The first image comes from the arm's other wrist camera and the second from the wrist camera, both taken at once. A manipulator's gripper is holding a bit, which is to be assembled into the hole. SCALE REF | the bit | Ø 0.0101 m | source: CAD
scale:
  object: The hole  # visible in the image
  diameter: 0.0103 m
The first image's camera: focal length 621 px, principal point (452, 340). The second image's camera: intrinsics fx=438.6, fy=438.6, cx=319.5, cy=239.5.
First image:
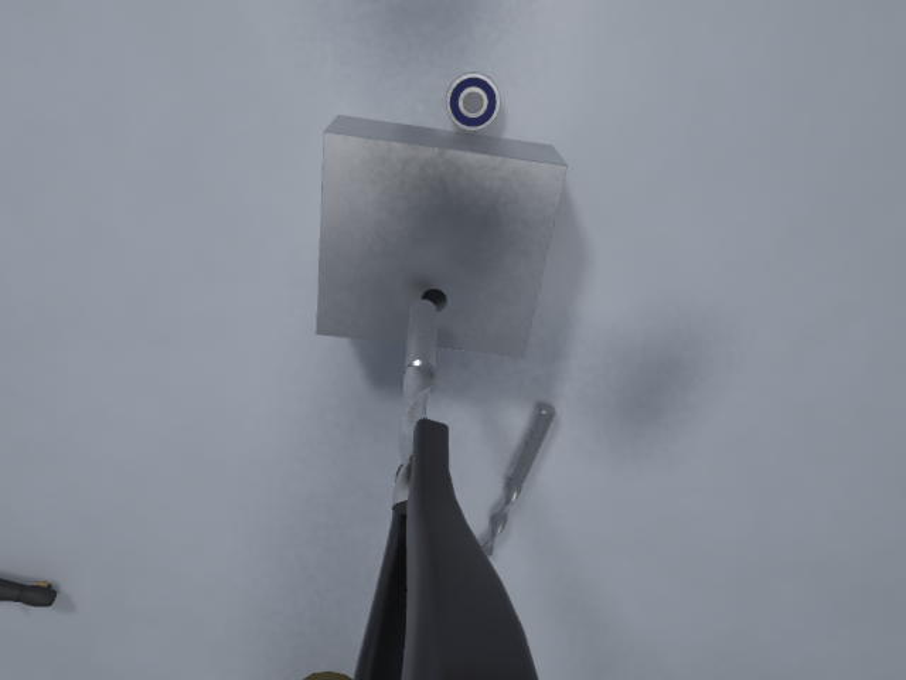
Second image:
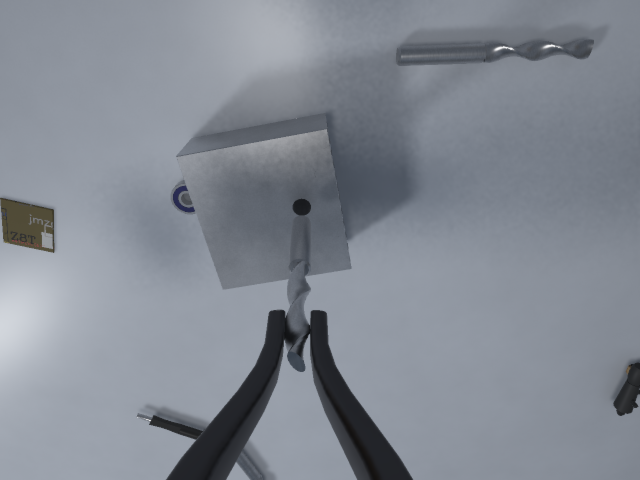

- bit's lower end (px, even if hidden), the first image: (423, 310)
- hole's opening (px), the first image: (434, 300)
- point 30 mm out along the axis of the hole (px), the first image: (433, 337)
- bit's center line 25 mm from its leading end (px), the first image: (421, 342)
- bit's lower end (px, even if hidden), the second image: (301, 223)
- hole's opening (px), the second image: (301, 207)
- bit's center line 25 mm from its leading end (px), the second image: (300, 246)
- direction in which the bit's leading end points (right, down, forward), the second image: [-0.02, -0.48, 0.88]
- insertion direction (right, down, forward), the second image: [-0.02, -0.48, 0.88]
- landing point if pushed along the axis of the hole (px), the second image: (301, 213)
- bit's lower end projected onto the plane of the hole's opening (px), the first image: (424, 297)

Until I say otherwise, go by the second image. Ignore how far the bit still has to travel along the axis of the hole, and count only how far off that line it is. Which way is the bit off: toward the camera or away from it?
Away from the camera, 4.1 mm.

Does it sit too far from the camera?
Yes.
